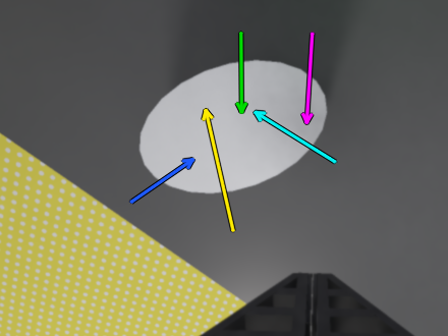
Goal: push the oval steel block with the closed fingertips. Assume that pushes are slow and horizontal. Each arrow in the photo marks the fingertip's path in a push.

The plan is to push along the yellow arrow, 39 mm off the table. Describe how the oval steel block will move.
It slides, and turns clockwise by about 30° (seen from above).
